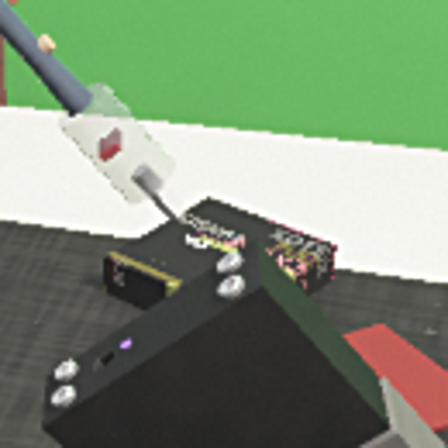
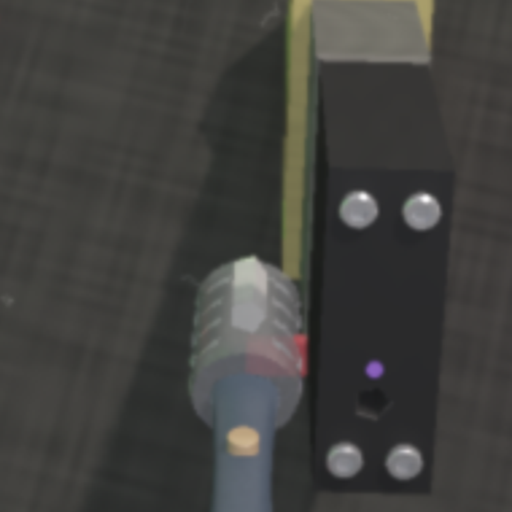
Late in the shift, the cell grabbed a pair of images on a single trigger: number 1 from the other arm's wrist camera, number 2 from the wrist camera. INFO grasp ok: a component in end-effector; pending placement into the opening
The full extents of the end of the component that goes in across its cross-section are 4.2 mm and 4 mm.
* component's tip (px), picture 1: (178, 212)
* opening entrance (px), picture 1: (103, 360)
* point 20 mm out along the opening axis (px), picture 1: (31, 286)
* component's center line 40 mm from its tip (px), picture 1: (34, 53)
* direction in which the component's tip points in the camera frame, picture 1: [0.67, 0.68, 0.30]
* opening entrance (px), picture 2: (372, 403)
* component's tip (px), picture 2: (248, 271)
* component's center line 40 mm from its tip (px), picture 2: (242, 465)
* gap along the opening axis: 8 mm
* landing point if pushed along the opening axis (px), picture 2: (249, 239)
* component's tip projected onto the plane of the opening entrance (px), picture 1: (206, 243)

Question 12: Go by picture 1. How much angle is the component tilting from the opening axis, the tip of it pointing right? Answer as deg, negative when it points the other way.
0

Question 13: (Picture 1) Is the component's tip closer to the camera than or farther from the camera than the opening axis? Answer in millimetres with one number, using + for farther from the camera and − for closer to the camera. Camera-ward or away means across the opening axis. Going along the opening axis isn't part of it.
7

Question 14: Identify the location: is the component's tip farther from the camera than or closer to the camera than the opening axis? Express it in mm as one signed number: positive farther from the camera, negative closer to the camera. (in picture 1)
7
